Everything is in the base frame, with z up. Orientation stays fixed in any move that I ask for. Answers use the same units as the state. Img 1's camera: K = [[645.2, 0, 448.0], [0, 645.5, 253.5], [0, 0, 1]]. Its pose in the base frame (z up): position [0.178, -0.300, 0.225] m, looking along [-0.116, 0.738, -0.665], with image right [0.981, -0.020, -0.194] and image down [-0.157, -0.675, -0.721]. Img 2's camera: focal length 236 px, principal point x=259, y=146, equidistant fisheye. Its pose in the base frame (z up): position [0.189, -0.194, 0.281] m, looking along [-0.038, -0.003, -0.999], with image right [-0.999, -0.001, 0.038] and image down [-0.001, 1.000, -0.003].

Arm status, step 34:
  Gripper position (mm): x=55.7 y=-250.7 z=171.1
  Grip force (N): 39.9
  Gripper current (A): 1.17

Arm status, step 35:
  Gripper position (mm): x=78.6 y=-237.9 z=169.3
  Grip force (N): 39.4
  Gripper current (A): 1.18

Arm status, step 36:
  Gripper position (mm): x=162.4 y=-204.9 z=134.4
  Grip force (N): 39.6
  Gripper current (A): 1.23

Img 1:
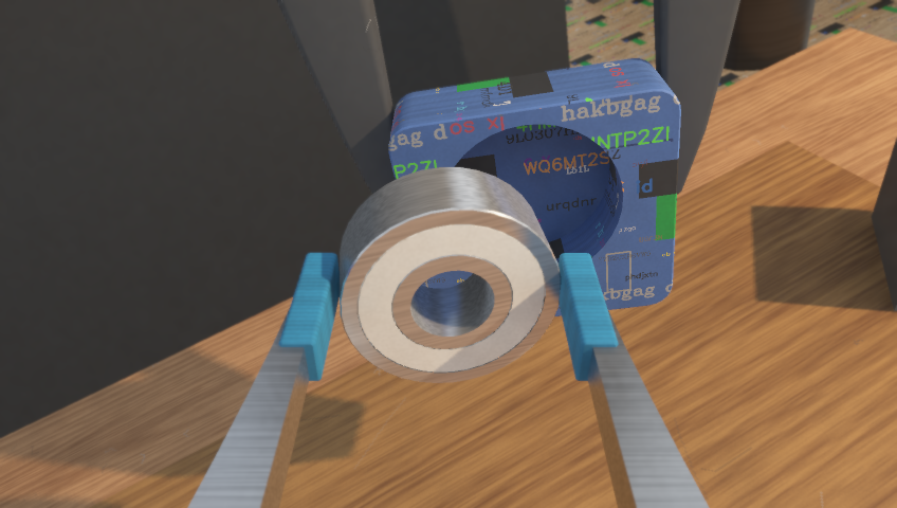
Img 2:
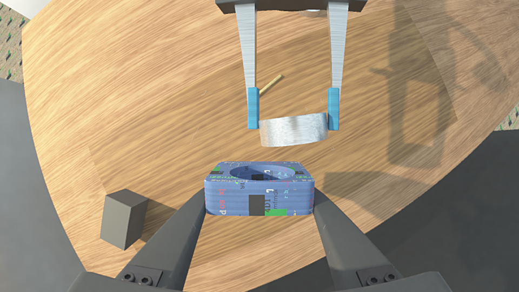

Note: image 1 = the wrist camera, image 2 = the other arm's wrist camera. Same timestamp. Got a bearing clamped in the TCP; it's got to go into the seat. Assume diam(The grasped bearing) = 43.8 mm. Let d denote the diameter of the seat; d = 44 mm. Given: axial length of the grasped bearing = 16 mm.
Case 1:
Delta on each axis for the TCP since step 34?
x=106.7 y=45.8 z=-36.7
